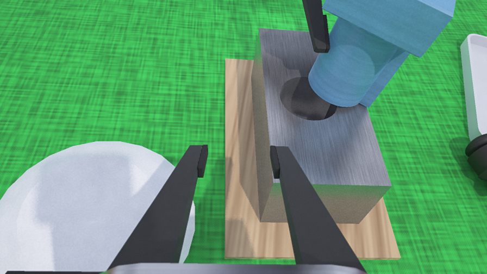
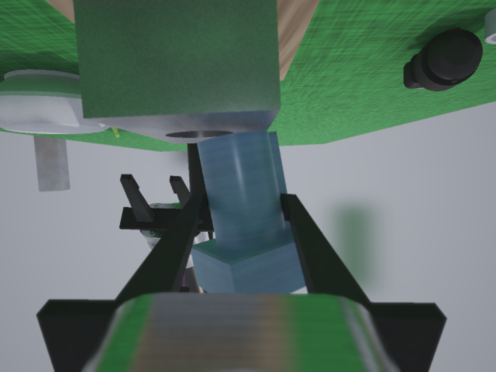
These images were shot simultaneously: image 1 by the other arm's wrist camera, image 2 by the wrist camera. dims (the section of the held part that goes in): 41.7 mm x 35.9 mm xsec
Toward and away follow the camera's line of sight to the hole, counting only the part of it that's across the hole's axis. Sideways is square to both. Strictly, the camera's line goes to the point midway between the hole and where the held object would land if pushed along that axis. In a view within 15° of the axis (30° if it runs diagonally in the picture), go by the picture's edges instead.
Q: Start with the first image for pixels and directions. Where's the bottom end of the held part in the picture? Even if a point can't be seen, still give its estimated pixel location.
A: [335, 85]
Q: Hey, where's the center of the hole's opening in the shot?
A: [309, 97]
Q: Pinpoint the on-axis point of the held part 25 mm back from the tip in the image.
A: [354, 53]
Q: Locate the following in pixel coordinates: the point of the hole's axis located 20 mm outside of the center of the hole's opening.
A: [317, 72]
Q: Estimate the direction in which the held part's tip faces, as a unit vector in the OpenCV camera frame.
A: [-0.24, 0.60, 0.76]
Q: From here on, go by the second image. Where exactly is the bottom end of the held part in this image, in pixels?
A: [232, 137]
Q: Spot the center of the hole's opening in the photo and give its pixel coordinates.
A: [200, 134]
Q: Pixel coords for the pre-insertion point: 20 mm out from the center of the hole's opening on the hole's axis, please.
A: [202, 172]
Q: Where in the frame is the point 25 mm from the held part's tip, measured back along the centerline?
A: [242, 186]
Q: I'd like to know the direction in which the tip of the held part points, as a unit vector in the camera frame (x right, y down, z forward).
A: [-0.18, -0.98, -0.06]
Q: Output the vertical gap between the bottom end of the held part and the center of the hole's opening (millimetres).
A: 3.2
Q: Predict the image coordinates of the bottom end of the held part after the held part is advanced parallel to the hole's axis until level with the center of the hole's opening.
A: [232, 131]
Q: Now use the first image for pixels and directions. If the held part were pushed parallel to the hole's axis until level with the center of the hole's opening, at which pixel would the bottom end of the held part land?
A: [334, 88]
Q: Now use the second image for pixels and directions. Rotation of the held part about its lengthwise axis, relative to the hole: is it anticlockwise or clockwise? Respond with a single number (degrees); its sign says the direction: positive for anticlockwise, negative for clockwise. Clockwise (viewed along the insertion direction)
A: -29
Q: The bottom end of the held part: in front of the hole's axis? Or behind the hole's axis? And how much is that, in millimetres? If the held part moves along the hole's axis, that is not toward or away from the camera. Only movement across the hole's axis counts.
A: 10.3 mm in front
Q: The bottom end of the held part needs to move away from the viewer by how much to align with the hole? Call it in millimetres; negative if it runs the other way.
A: 10.3
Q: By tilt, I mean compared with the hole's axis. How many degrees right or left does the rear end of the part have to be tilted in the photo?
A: 8° left.
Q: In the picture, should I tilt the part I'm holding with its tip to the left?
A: No
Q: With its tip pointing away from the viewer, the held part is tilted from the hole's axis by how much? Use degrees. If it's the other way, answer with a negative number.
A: 1
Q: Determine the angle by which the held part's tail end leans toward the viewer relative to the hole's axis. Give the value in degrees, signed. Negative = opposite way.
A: 1
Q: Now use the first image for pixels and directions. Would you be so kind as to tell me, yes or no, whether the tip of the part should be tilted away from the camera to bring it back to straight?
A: Yes
